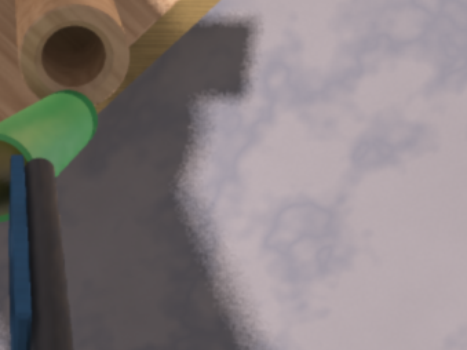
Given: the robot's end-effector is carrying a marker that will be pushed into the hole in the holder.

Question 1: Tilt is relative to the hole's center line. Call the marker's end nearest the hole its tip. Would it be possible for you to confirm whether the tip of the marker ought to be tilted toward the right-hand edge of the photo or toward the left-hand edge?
It ought to be tilted toward the left-hand edge.

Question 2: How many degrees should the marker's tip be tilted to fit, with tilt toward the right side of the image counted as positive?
-8°

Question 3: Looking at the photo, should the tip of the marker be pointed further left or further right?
It should be pointed further left.

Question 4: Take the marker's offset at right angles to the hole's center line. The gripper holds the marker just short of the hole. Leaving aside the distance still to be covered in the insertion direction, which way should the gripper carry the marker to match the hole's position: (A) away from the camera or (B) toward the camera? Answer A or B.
B

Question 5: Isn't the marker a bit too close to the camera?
No

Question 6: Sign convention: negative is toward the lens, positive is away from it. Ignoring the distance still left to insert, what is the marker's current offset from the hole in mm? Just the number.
11.2

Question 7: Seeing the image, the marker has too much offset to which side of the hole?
The left

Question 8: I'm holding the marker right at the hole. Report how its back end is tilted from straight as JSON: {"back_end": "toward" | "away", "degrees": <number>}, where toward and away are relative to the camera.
{"back_end": "toward", "degrees": 18}

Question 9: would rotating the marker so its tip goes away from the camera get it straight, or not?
no
